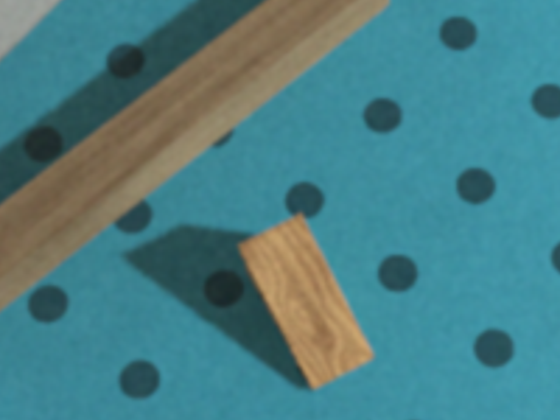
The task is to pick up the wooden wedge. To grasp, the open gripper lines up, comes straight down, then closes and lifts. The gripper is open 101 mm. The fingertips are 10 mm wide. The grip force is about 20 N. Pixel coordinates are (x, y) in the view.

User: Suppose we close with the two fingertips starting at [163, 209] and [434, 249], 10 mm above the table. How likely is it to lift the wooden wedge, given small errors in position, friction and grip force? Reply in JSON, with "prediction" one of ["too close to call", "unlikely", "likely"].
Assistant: {"prediction": "unlikely"}
